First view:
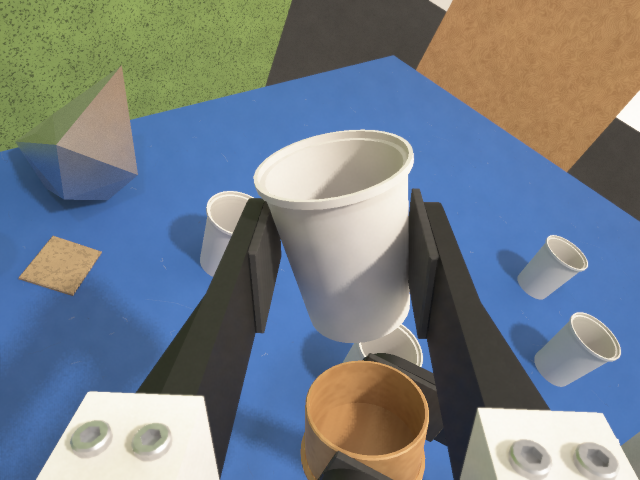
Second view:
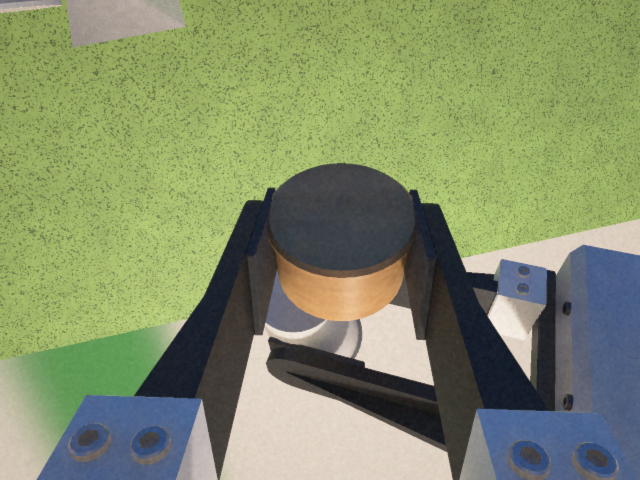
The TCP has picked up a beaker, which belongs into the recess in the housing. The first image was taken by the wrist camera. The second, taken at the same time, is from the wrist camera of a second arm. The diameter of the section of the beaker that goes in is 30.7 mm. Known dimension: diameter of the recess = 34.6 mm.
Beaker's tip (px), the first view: (358, 306)
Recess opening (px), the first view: (366, 404)
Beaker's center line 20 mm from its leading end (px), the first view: (349, 253)
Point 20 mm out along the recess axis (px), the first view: (371, 354)
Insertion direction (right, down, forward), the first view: [-0.02, 0.86, 0.51]
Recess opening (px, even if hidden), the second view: (340, 267)
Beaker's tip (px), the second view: (296, 289)
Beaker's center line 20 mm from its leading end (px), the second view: (305, 310)
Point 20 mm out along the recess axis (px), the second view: (339, 303)
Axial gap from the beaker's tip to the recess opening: 24.0 mm
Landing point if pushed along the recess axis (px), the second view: (291, 246)
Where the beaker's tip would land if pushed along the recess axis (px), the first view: (354, 363)

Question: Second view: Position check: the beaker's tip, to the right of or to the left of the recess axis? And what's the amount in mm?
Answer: 14.4 mm left

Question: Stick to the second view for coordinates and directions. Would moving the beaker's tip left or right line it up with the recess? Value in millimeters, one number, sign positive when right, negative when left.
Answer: 14.4

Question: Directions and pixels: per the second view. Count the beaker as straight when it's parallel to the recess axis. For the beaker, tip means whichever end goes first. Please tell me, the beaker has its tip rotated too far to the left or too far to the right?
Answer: Too far to the left.

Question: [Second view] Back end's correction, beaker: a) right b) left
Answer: b

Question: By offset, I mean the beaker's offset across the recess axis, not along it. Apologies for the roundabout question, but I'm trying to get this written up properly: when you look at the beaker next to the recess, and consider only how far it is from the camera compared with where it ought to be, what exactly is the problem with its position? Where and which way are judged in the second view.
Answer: It's too far from the camera

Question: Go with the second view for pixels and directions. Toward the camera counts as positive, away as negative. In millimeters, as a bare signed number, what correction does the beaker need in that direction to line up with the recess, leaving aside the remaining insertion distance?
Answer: 8.8

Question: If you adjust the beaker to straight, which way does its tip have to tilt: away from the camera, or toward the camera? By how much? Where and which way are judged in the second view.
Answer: Away from the camera, 10 degrees

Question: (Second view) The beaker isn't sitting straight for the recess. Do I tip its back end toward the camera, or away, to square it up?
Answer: Toward
